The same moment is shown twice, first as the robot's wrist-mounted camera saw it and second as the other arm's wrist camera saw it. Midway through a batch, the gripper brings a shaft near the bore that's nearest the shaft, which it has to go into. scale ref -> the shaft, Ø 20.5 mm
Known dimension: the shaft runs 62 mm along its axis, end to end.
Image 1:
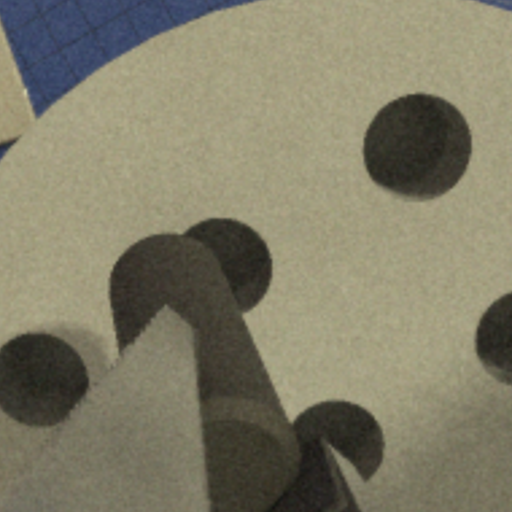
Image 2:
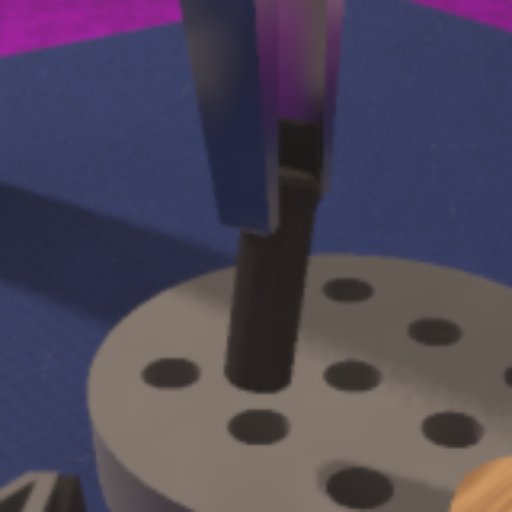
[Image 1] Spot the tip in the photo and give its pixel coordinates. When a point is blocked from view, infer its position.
(165, 283)

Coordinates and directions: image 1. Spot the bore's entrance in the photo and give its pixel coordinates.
(220, 269)

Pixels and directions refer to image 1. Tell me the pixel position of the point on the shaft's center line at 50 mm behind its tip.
(208, 427)

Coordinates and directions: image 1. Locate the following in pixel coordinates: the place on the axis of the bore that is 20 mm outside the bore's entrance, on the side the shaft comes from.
(217, 292)

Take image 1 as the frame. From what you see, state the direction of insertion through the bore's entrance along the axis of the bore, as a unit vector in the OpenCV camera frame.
[0.04, -0.27, 0.96]

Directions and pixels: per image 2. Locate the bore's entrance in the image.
(259, 426)

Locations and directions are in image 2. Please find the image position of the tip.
(256, 383)

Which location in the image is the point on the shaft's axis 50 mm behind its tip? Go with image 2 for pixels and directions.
(278, 216)

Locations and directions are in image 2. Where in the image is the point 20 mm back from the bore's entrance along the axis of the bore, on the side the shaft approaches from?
(258, 373)

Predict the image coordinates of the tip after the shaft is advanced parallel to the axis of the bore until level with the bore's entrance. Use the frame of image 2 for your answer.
(257, 443)

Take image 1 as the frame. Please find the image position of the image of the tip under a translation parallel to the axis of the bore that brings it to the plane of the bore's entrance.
(174, 258)

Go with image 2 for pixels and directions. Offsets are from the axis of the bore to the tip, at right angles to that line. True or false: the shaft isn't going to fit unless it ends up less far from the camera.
False

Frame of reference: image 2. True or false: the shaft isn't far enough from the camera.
True

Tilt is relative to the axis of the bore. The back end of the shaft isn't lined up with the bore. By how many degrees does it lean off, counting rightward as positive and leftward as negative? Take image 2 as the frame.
+8°

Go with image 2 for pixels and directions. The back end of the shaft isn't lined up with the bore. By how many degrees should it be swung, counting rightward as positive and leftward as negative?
-8°

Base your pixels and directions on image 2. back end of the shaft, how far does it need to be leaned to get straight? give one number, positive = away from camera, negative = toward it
-13°

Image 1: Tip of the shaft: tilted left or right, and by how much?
Left by 11°

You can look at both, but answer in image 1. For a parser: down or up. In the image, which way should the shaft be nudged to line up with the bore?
down

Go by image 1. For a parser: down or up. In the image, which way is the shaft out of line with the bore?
up
